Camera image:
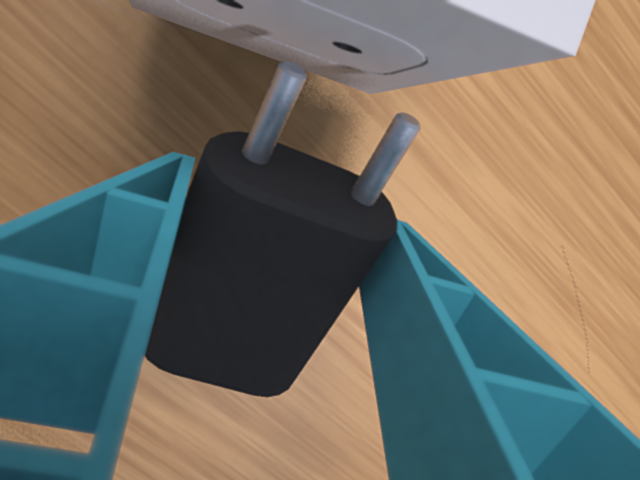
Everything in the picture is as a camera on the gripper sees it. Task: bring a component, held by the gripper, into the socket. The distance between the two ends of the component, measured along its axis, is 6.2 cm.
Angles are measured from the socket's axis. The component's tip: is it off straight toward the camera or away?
Toward, by 28°.
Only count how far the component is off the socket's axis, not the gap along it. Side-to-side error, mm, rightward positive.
12 mm
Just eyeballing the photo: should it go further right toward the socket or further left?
It should go further left.
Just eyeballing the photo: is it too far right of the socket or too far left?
It's too far right.
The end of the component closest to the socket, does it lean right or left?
It leans right.
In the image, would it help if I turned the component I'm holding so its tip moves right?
No
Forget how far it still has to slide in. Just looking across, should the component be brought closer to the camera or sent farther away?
farther away
